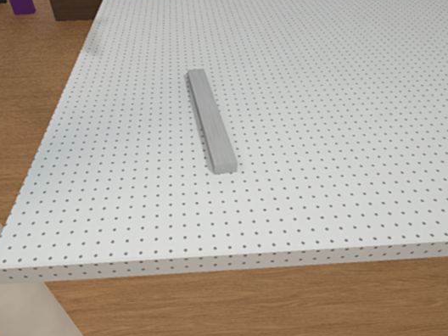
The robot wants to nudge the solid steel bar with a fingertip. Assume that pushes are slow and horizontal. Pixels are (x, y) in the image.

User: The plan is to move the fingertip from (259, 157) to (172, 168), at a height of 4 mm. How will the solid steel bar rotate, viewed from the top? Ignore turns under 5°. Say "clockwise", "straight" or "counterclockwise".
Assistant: clockwise
